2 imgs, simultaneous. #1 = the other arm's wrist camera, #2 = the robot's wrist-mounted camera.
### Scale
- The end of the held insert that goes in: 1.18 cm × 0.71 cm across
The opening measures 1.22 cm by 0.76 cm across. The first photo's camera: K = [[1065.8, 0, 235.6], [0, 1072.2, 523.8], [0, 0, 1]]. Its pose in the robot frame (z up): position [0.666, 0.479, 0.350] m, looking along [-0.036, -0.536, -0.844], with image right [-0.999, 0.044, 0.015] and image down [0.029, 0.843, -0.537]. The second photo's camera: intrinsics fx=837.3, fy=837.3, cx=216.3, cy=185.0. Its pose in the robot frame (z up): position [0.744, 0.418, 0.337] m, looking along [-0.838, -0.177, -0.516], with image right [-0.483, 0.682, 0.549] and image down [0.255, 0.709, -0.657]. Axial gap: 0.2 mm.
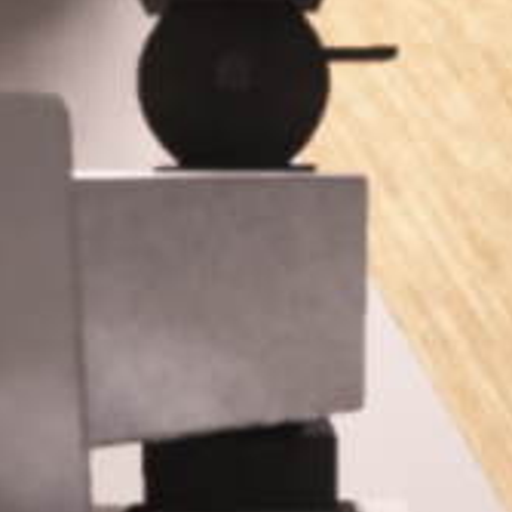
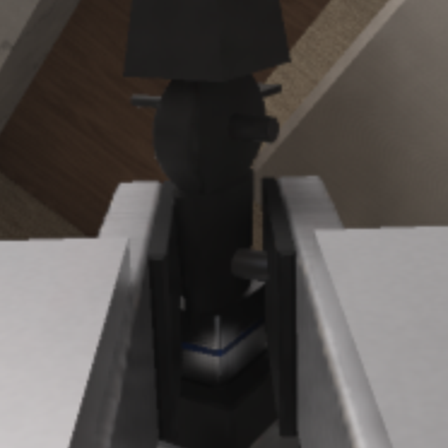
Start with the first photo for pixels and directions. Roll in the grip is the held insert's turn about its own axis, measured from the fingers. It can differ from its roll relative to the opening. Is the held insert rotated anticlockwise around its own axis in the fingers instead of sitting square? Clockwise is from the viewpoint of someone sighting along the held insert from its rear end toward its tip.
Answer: No
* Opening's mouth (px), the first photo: (239, 423)
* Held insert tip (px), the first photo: (239, 421)
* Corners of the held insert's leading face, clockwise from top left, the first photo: (182, 416), (295, 414), (299, 427), (179, 429)
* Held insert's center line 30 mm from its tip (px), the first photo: (233, 84)
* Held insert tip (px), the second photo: (221, 360)
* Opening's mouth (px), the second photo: (221, 362)
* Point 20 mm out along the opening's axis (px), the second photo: (216, 209)
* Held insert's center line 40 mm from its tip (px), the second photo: (208, 38)
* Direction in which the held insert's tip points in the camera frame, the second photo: [0.04, 0.96, 0.27]
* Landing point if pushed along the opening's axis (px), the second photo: (221, 362)
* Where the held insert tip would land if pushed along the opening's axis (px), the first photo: (239, 423)
